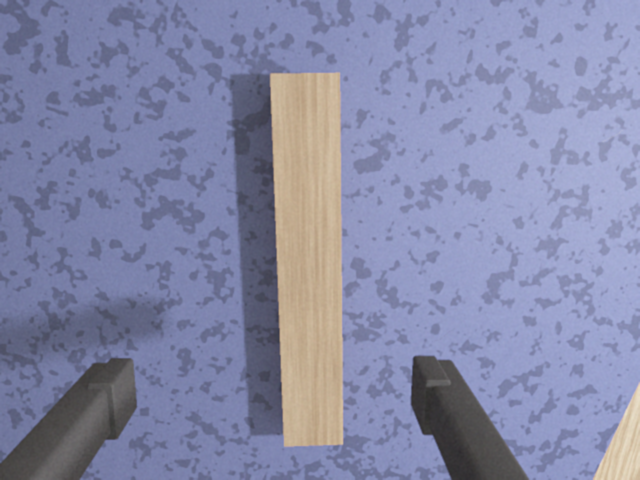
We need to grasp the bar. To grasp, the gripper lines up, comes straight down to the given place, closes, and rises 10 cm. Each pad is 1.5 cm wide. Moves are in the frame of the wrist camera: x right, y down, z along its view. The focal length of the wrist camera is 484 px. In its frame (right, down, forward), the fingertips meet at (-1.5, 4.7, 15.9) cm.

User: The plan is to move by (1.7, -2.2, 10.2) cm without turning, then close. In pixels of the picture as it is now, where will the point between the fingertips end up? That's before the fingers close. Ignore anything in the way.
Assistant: (323, 285)

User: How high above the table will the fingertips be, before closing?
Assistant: 1.3 cm

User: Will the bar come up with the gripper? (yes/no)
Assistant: yes
